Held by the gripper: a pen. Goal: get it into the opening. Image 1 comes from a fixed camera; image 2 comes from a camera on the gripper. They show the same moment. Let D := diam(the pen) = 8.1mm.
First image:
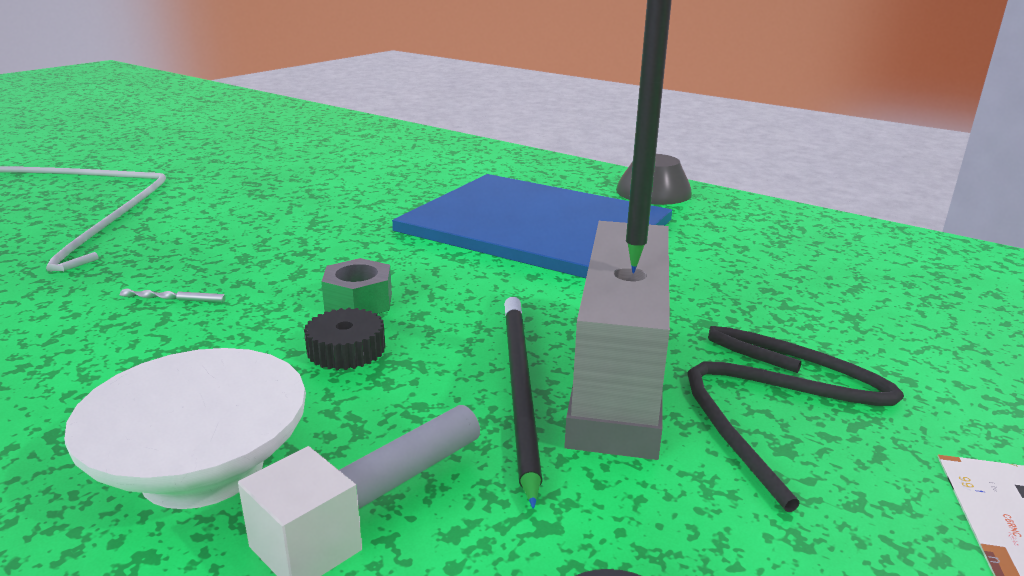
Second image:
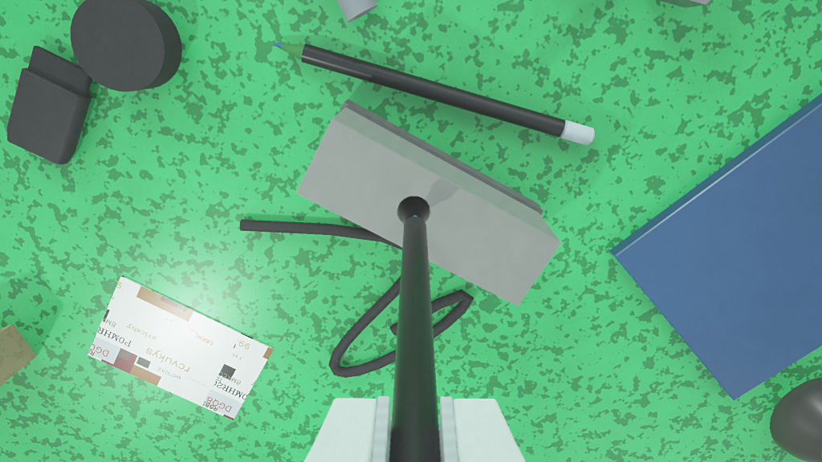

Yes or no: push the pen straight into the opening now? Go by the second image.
No. Shift the pen 2 mm toward the viewer. Then slide it straight in.

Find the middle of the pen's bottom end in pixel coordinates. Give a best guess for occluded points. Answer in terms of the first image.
(633,272)

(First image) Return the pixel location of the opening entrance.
(630,274)

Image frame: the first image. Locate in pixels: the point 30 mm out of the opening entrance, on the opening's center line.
(637,201)

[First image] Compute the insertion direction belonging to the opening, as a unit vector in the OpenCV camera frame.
[-0.02, 0.90, 0.44]

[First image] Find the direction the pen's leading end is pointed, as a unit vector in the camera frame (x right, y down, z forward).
[-0.02, 0.90, 0.44]

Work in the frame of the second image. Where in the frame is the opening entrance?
(413,211)

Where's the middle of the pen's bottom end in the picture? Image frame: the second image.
(415,215)

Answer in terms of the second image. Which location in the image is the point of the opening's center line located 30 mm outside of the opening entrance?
(413,239)

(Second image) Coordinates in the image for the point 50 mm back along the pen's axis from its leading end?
(415,268)

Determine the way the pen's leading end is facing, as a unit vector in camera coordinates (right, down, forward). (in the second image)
[0.01, -0.33, 0.94]

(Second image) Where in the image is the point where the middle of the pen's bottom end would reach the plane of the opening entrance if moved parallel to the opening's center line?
(415,215)

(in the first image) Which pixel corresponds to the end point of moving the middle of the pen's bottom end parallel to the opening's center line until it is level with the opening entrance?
(633,273)
